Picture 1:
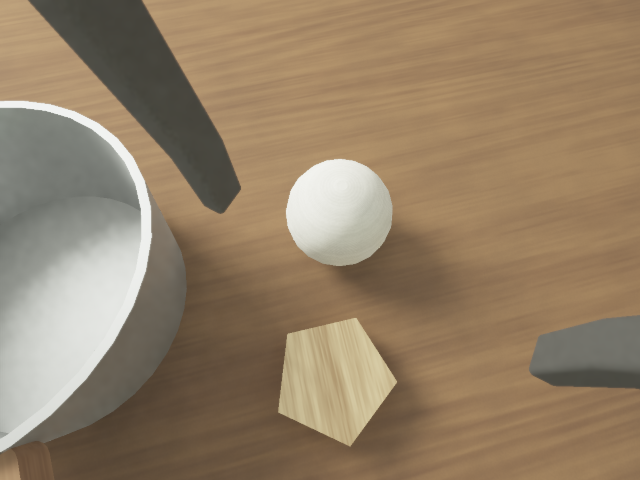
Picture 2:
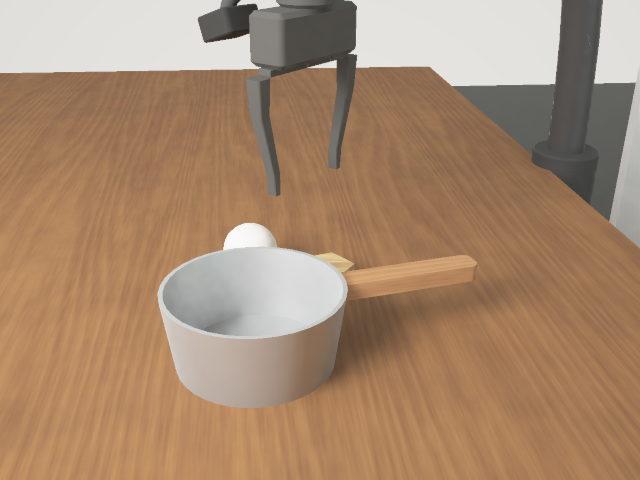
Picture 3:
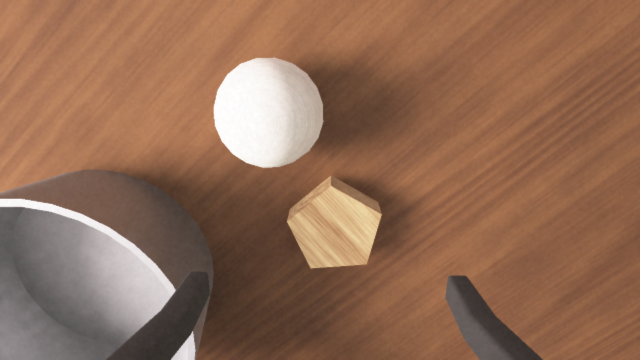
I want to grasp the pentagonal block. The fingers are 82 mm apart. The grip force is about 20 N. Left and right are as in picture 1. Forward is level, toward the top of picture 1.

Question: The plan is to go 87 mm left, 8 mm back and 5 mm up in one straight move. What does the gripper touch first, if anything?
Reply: Nothing
